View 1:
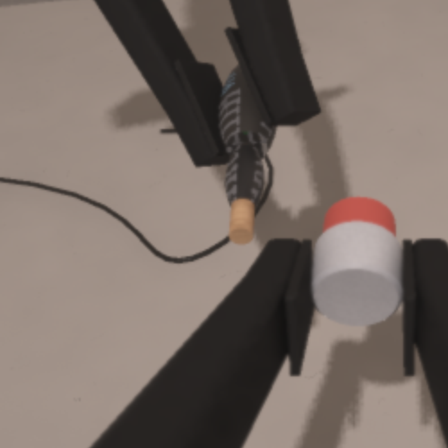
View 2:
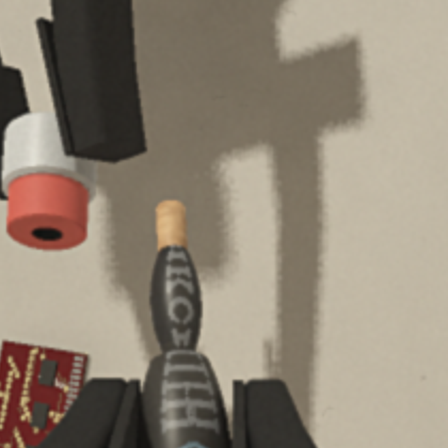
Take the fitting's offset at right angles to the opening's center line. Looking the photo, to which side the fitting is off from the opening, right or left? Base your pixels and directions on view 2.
Right
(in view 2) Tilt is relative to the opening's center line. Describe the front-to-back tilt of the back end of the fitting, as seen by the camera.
Leaning toward the camera
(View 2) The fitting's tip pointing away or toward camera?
away
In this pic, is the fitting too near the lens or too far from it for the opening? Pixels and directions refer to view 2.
Too near
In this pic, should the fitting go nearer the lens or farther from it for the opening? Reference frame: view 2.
Farther
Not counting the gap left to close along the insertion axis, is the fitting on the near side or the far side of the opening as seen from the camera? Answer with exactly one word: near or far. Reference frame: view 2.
near
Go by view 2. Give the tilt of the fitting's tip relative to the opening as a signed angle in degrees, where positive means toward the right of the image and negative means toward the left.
-2°
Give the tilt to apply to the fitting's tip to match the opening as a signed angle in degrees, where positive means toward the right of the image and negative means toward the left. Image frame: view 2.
+2°
